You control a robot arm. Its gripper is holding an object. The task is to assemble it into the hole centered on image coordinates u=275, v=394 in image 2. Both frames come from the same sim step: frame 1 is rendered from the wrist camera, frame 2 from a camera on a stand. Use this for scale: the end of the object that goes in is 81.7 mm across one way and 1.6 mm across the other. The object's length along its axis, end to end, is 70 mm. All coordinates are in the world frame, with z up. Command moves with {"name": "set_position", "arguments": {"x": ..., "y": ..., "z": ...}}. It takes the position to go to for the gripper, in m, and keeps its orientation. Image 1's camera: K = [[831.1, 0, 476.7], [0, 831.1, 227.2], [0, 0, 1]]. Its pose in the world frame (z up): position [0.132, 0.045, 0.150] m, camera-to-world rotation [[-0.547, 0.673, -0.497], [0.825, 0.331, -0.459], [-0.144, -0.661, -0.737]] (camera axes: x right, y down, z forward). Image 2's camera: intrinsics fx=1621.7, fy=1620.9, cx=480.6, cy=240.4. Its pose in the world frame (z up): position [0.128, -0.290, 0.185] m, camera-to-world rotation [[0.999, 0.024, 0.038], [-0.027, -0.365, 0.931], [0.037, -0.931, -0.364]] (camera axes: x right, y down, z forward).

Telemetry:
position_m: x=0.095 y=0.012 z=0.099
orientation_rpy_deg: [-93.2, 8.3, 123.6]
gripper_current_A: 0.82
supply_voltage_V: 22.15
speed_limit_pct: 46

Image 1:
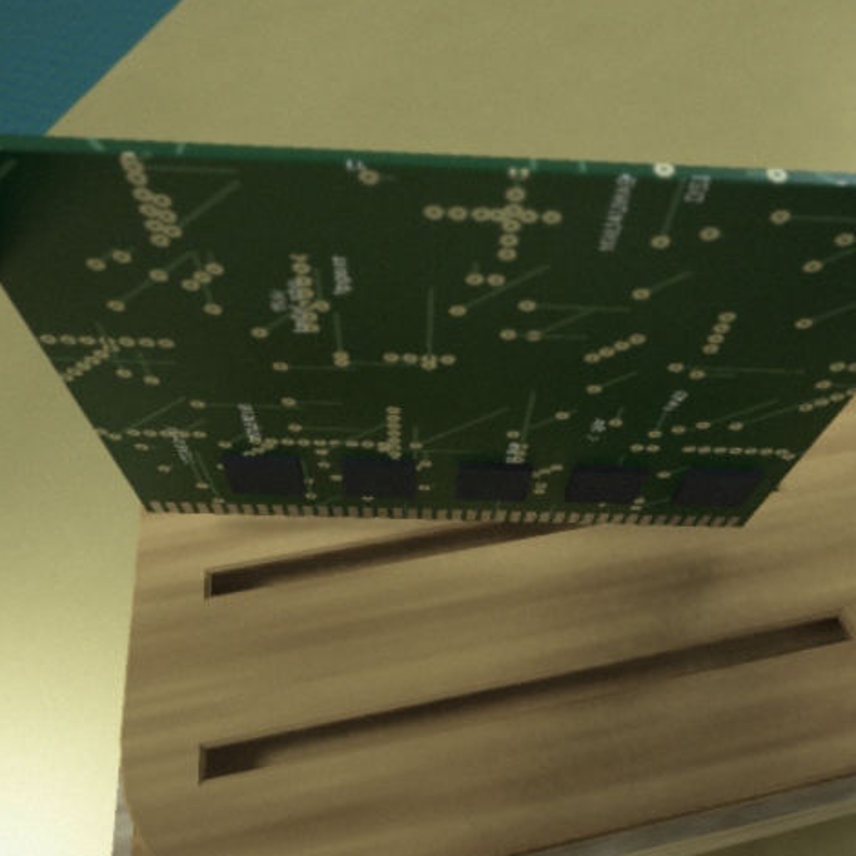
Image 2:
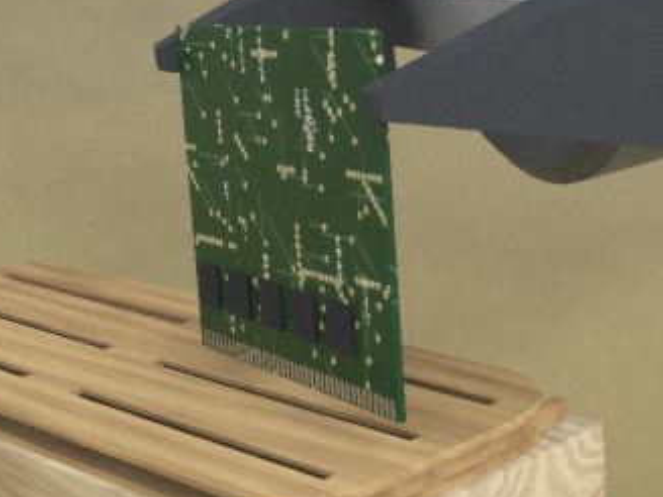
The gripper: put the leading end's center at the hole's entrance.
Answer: {"name": "set_position", "arguments": {"x": 0.091, "y": 0.018, "z": 0.092}}

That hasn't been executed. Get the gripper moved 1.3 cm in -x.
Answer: {"name": "set_position", "arguments": {"x": 0.082, "y": 0.012, "z": 0.099}}
